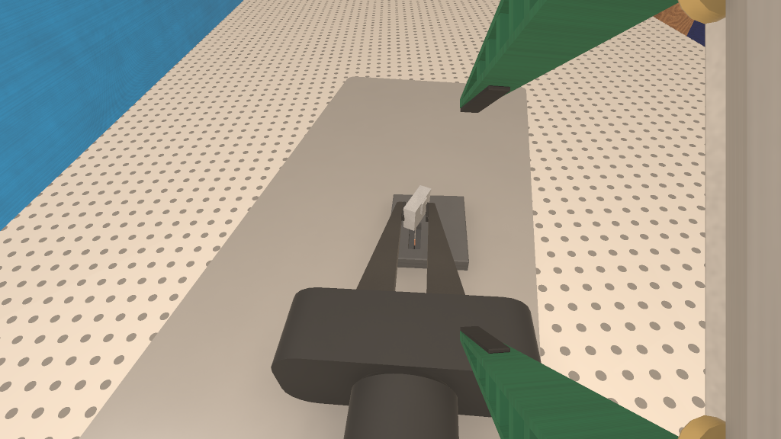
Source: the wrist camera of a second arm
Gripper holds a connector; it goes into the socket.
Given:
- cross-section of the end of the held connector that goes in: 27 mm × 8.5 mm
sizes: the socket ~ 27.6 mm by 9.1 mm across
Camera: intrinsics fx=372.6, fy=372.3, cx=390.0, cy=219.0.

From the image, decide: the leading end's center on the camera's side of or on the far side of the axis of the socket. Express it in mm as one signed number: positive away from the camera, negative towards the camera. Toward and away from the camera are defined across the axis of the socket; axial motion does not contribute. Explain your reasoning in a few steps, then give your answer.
Leading end at x=416, y=217, socket at x=414, y=235
Gap along the axis ≈ 12.2 mm
Pushed straight in, it lands at x=416, y=229
Its miss has a component of 6.2 px away from the camera
Scale that way ≈ 0.95 px/mm
Offset = 6.2 / 0.95 = 6.5 mm
Final answer: 6.5

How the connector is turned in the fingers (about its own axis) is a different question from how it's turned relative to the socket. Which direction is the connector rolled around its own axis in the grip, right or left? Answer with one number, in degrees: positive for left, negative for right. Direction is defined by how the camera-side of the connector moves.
22

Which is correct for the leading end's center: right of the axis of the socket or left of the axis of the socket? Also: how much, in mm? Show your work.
Leading end at x=416, y=217, socket at x=414, y=235
Gap along the axis ≈ 12.2 mm
Pushed straight in, it lands at x=416, y=229
Its miss has a component of 1.3 px right
Scale that way ≈ 1.32 px/mm
Offset = 1.3 / 1.32 = 1.0 mm
Final answer: right, 1.0 mm

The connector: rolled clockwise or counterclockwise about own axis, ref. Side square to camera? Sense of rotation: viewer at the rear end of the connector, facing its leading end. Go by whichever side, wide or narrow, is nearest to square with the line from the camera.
clockwise

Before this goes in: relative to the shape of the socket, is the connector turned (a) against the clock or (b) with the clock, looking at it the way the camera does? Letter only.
b
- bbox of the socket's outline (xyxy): [407, 222, 421, 249]
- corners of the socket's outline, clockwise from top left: x=409, y=222, x=421, y=222, x=420, y=249, x=407, y=248
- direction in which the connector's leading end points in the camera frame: [0.00, 0.72, 0.69]
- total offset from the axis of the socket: 6.6 mm
